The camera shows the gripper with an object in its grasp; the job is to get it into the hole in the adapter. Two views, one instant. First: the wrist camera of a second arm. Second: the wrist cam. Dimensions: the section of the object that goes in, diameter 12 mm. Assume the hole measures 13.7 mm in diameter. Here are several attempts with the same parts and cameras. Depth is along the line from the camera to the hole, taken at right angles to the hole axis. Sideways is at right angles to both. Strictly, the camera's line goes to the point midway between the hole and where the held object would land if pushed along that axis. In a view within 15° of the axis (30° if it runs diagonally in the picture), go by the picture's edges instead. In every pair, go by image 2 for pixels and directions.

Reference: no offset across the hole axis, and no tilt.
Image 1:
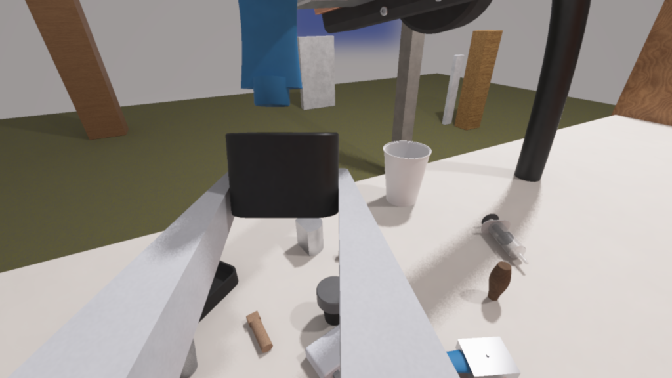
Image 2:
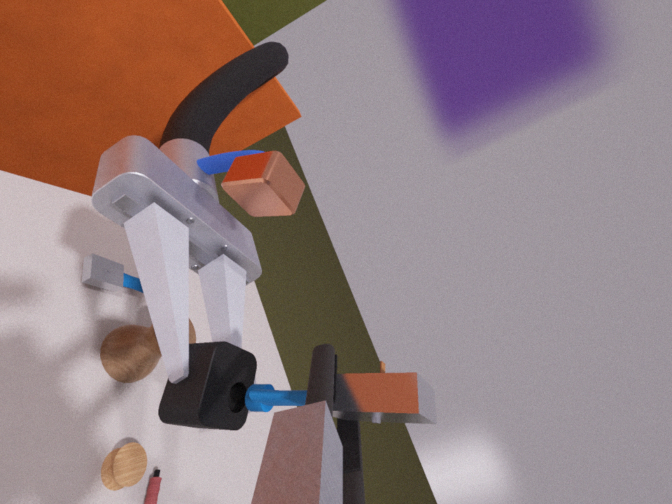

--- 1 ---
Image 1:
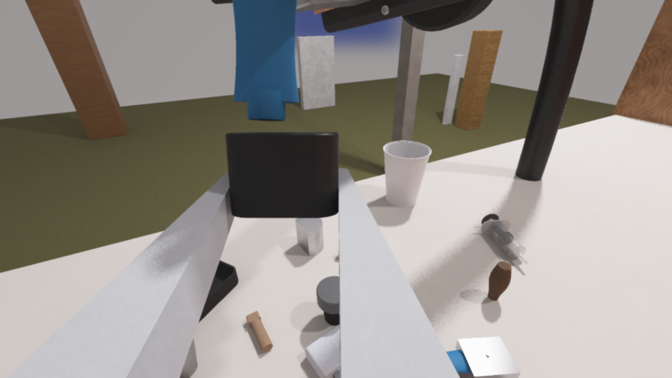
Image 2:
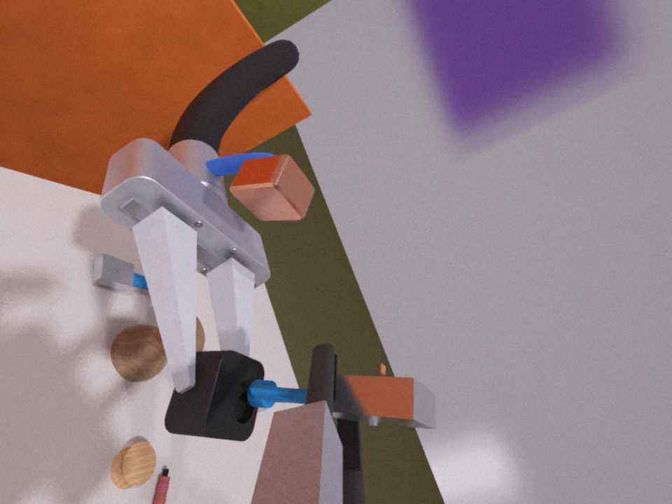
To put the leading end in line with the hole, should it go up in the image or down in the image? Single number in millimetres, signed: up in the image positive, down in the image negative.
-6.4
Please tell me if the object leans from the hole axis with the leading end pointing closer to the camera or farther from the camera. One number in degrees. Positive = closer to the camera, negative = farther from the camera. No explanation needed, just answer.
-2
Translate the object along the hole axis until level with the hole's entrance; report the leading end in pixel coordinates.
(248, 392)
